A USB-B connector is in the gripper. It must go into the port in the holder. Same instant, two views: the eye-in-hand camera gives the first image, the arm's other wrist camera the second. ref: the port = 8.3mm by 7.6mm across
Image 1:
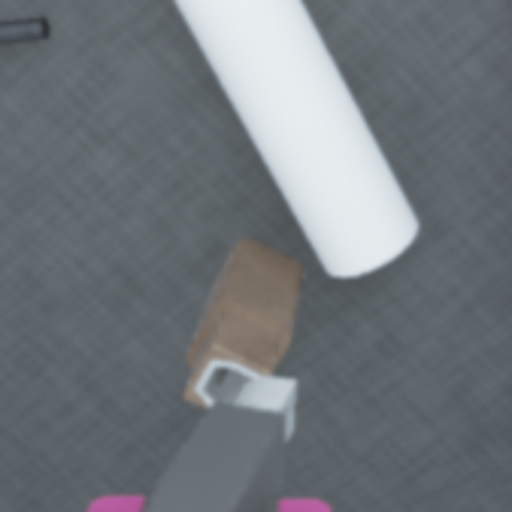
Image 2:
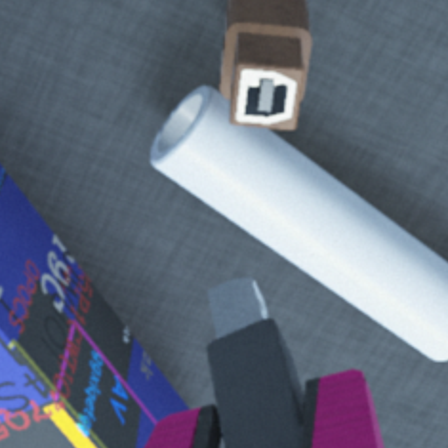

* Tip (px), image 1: (271, 401)
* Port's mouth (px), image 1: (227, 386)
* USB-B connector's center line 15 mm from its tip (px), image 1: (242, 450)
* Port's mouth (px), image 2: (266, 97)
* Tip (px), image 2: (236, 296)
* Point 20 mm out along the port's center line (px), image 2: (267, 156)
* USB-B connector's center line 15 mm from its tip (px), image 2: (253, 365)
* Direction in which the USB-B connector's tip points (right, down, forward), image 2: [-0.27, -0.46, 0.85]
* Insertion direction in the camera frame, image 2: [-0.10, -0.41, 0.91]
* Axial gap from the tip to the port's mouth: 30 mm
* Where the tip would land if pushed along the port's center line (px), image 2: (239, 193)
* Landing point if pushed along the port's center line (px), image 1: (292, 305)
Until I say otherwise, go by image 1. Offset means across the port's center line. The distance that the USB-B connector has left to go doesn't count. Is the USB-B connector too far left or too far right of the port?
right
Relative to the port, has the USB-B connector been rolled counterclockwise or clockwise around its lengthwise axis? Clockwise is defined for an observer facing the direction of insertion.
Counterclockwise
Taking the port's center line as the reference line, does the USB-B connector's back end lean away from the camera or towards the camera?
Towards
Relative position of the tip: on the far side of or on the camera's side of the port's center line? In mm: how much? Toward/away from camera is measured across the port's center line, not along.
20 mm to the camera's side
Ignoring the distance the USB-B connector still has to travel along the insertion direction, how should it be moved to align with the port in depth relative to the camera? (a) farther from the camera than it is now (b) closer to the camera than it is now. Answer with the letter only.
a
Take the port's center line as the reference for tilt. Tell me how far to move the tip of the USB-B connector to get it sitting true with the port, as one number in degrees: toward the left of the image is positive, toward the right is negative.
10°
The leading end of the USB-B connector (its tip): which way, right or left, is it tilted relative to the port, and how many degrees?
Right, 10°
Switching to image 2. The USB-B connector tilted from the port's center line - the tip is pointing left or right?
Left
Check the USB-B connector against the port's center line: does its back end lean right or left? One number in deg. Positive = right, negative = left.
+10
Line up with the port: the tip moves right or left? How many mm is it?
5 mm right
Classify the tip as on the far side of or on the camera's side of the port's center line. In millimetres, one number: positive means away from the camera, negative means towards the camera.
+21
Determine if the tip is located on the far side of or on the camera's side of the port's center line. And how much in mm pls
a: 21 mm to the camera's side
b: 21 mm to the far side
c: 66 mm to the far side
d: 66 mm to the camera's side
b
